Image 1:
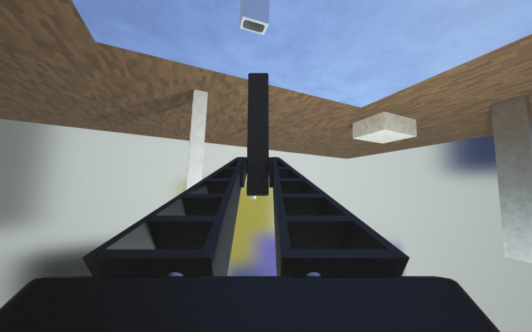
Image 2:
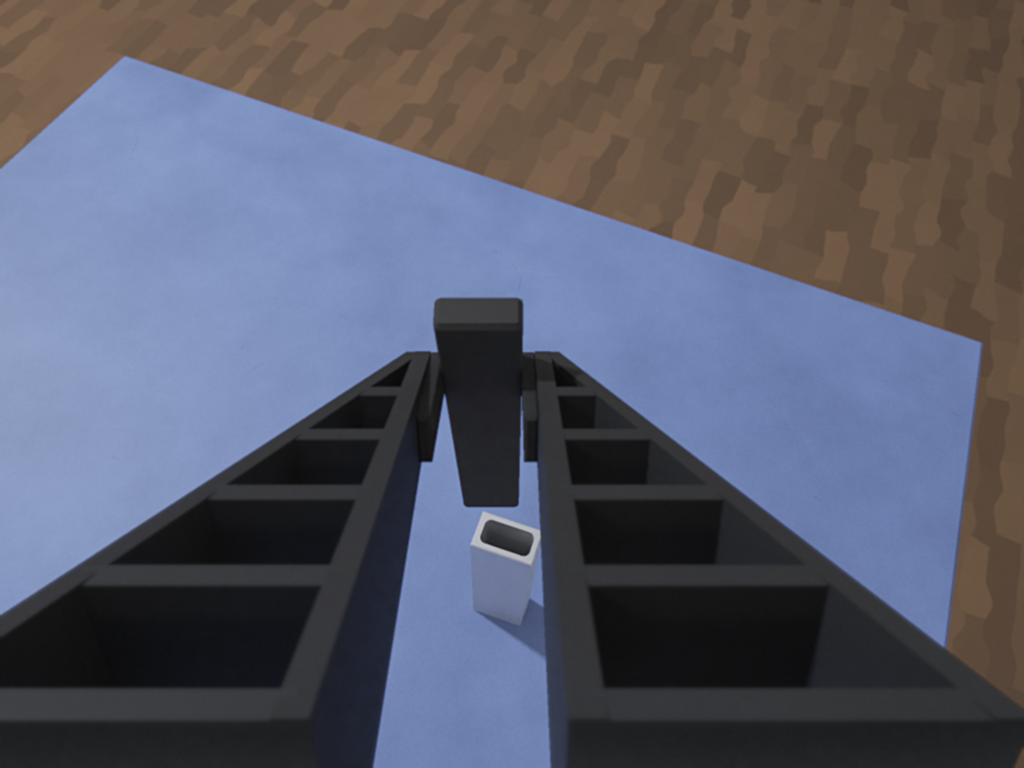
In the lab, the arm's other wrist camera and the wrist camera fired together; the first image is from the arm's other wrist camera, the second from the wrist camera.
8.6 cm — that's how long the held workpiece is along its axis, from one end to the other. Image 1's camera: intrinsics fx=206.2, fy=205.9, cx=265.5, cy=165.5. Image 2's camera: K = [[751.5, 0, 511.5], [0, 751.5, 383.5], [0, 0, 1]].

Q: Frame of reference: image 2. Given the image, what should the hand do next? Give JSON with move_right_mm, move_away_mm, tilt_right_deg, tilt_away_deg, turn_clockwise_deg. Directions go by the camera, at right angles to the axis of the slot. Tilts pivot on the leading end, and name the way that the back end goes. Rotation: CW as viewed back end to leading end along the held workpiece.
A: {"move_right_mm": 5.1, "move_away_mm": 2.9, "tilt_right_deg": 2, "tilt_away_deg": 2, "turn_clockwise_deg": 19}
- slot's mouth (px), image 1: (253, 26)
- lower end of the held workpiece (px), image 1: (258, 74)
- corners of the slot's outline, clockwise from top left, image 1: (244, 19), (265, 25), (262, 33), (242, 27)
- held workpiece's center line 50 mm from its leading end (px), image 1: (258, 142)
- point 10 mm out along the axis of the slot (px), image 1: (253, 38)
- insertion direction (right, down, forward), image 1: [0.03, -0.99, 0.11]
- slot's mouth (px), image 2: (507, 537)
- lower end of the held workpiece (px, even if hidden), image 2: (491, 496)
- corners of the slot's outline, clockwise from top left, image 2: (486, 517), (536, 534), (528, 558), (478, 541)
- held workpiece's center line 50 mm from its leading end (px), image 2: (485, 410)
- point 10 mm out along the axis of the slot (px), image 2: (508, 526)
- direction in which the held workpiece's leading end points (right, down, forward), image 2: [0.00, 0.48, 0.88]
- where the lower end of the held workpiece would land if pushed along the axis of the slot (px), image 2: (489, 546)
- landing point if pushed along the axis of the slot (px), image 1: (260, 23)

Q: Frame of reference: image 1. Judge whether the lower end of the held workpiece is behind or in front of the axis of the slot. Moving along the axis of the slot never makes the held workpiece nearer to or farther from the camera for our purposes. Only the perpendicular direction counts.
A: in front

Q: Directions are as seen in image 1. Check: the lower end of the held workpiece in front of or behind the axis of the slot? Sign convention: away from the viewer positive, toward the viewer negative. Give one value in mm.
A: -3.1

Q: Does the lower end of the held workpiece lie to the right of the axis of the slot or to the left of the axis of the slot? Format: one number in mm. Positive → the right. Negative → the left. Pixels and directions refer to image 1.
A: +5.0

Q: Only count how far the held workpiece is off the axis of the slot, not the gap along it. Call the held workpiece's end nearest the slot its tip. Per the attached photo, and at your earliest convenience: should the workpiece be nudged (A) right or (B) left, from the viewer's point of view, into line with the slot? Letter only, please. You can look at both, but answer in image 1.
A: B

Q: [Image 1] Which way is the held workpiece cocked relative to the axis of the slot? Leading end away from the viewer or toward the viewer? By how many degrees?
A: away, 2.1°

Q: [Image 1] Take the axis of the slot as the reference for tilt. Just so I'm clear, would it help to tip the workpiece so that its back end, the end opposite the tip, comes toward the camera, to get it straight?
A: No
